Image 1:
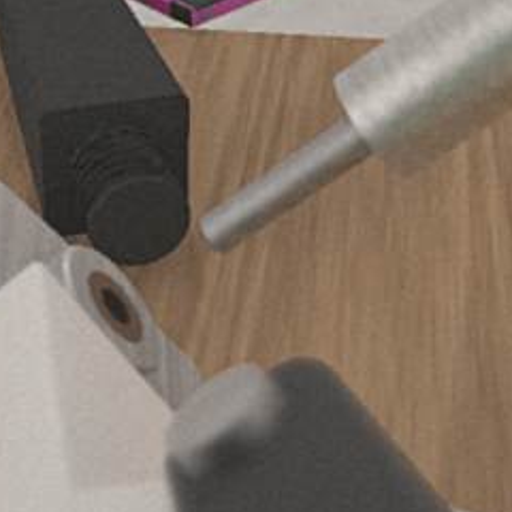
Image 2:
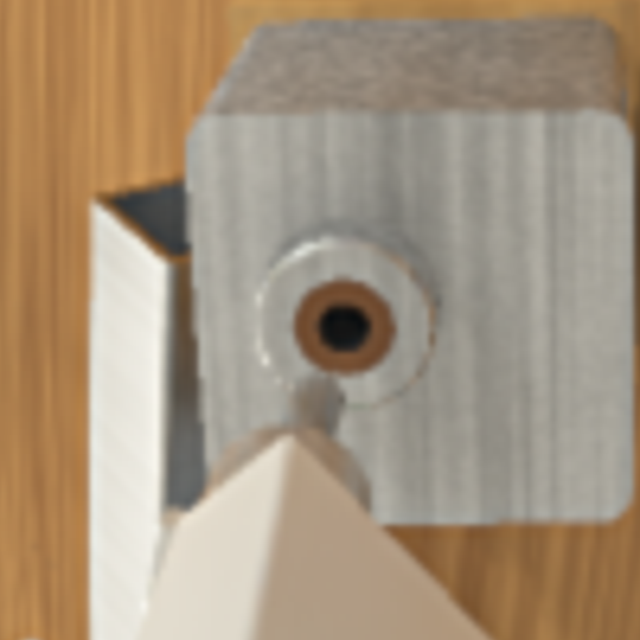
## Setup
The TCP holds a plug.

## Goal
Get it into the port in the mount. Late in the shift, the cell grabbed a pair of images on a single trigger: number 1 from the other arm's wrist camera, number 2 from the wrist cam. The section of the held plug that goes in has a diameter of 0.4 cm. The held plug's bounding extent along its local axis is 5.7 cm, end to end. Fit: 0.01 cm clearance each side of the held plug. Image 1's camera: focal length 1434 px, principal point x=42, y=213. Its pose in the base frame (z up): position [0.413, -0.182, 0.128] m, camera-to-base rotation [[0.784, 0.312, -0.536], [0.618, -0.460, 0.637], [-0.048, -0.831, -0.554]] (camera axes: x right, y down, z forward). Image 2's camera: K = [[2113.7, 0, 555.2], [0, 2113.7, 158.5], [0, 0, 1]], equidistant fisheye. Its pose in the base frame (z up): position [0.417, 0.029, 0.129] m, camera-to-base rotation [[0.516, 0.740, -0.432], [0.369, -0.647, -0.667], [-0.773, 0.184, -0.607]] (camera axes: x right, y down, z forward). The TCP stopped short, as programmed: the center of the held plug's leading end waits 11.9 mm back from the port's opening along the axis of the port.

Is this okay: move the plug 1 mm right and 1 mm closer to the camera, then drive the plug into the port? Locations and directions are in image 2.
Yes. It's already straight, so go ahead.
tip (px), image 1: x=208, y=239
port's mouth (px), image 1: x=115, y=306
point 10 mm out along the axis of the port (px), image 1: x=197, y=250
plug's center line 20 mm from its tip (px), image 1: x=391, y=114
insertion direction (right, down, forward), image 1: [-0.74, 0.55, 0.39]
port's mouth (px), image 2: x=344, y=327
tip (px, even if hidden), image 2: x=318, y=394
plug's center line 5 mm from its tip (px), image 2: x=310, y=421
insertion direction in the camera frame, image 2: [0.00, -0.28, 0.96]
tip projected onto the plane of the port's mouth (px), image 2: x=334, y=337
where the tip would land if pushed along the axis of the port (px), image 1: x=110, y=306
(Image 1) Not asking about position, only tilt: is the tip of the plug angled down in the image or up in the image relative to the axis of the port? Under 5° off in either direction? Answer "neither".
neither
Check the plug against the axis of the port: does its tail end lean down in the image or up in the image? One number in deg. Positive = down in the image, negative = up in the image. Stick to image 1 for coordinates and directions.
0.0
